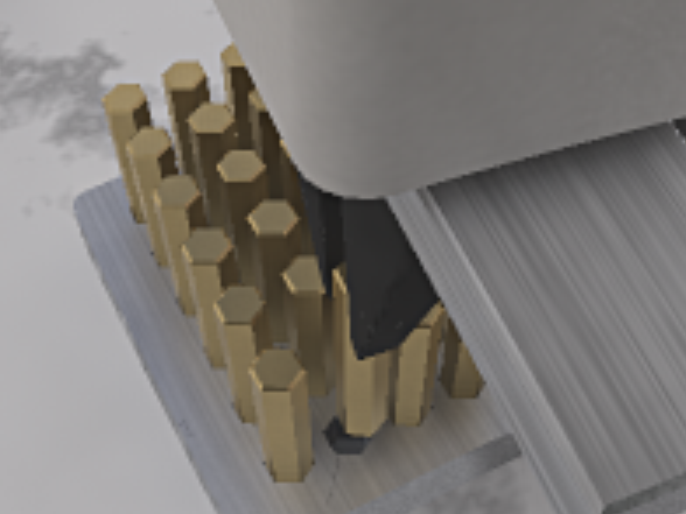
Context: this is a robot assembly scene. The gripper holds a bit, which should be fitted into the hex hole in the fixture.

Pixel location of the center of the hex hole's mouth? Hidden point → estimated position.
[348, 433]
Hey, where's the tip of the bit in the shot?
[361, 417]
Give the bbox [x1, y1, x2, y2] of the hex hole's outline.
[324, 413, 373, 454]
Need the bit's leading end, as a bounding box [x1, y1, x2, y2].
[341, 400, 381, 434]
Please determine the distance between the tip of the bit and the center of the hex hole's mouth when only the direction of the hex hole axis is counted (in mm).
5.2 mm
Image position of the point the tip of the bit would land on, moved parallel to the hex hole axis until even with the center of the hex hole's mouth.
[361, 434]
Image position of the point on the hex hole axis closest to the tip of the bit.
[348, 416]
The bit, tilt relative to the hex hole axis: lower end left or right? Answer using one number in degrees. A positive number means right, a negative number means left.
0
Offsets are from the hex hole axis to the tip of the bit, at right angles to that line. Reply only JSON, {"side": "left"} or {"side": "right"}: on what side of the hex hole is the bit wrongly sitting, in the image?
{"side": "right"}
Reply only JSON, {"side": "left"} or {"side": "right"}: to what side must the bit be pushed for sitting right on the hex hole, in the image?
{"side": "left"}
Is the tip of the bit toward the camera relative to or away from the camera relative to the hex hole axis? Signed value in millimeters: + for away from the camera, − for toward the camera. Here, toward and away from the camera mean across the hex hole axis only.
-0.1
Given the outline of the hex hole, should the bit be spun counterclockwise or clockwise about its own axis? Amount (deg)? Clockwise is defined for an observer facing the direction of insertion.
counterclockwise, 6°
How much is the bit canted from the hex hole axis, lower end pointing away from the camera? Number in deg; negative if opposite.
0
